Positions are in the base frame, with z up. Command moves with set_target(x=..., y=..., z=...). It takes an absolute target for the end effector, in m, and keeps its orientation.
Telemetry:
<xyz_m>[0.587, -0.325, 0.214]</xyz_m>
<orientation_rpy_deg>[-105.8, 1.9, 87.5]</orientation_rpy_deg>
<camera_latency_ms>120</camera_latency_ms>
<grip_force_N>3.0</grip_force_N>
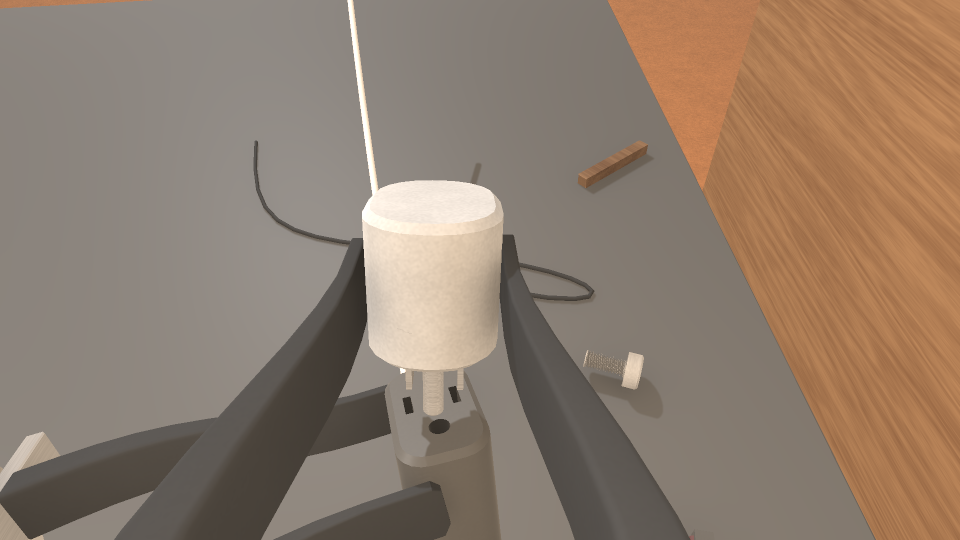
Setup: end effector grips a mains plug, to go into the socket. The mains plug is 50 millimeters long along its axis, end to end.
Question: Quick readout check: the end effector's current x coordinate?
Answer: 0.587
